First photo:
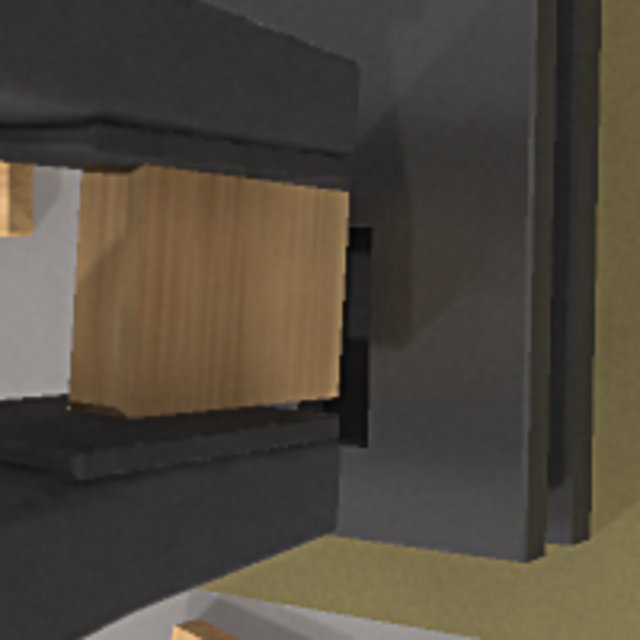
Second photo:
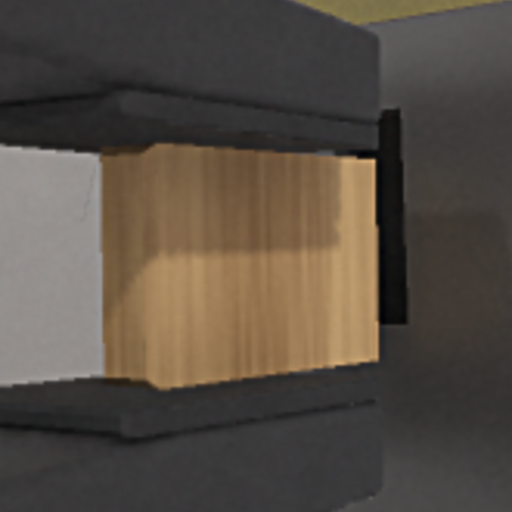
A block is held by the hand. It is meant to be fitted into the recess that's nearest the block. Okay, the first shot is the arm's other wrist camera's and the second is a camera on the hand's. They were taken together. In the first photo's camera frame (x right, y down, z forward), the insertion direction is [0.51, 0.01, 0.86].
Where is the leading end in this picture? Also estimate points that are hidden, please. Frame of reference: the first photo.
(320, 292)
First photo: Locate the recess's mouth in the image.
(334, 335)
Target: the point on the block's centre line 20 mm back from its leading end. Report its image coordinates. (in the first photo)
(185, 290)
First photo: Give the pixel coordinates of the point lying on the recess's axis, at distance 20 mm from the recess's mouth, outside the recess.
(198, 342)
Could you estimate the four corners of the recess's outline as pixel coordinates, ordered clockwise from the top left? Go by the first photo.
(301, 225), (372, 225), (368, 448), (297, 441)
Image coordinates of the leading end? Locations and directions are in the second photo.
(355, 260)
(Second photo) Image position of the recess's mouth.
(369, 218)
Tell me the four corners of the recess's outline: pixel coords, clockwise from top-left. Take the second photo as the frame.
(332, 116), (400, 107), (408, 324), (339, 326)
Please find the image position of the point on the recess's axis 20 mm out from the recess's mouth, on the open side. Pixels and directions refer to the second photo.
(238, 212)
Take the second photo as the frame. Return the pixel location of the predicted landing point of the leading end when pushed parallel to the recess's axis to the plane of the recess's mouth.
(370, 260)
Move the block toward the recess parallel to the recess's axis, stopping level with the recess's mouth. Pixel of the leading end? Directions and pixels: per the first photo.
(335, 292)
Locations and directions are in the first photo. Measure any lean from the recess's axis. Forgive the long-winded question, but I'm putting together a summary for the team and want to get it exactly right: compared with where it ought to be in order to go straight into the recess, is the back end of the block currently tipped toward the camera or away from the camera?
Toward
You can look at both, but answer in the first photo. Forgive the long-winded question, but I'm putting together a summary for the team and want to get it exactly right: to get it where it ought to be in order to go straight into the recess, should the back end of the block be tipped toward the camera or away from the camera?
Away
